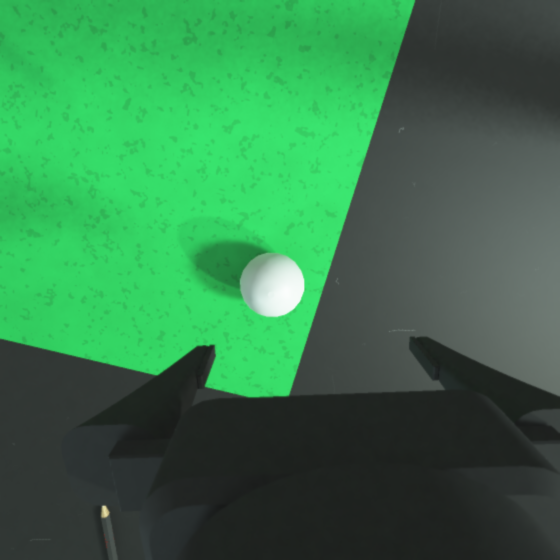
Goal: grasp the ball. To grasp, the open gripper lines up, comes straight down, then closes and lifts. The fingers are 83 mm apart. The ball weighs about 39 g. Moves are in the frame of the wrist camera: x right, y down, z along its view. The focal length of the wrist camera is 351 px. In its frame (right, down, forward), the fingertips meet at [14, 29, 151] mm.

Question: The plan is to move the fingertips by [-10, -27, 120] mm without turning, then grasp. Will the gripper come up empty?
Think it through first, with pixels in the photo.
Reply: Open fingertips: [230, 283] and [338, 279]
Their height above the table: 30 mm
Way in: clear.
The fingers overlap it by 20 mm from their tips.
Width at the pads: 48 mm
Once gripped, the pads press on it about 10° from head-on.
Weight: about 39 g
Center of mass: [272, 284], 4 mm horizontally from the middle of where it's gripped
The pads can hold that.
Answer: No

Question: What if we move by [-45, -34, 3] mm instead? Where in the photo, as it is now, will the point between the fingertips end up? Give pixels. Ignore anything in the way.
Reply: [209, 268]

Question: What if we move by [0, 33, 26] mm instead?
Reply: [307, 401]

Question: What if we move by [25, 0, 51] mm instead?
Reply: [347, 329]

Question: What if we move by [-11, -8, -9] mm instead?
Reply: [285, 330]
